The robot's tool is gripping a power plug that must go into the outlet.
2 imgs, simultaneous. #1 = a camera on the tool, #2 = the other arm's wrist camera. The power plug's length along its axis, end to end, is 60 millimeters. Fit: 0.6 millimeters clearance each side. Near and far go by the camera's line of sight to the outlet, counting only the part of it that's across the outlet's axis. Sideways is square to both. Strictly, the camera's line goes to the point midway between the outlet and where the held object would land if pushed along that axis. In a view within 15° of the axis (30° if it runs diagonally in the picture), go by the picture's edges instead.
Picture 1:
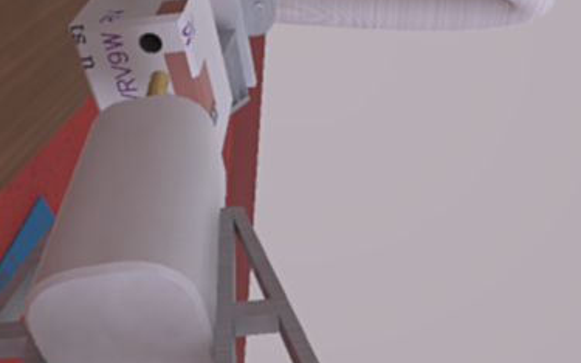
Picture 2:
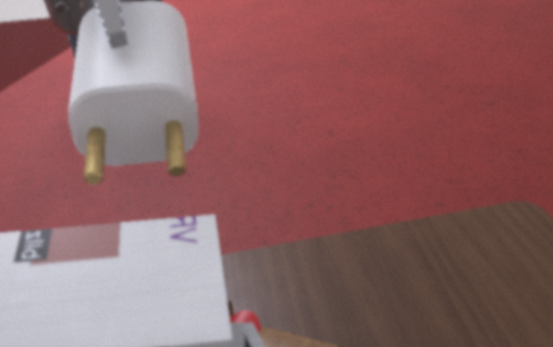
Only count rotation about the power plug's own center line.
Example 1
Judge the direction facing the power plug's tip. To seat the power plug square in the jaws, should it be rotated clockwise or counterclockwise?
counterclockwise
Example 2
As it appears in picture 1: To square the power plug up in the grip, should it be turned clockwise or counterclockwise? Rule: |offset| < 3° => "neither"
clockwise
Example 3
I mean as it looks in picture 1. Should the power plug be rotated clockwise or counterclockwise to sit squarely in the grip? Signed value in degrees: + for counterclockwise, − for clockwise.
-6
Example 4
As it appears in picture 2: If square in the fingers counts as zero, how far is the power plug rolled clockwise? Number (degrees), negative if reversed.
6
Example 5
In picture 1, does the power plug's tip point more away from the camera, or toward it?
away
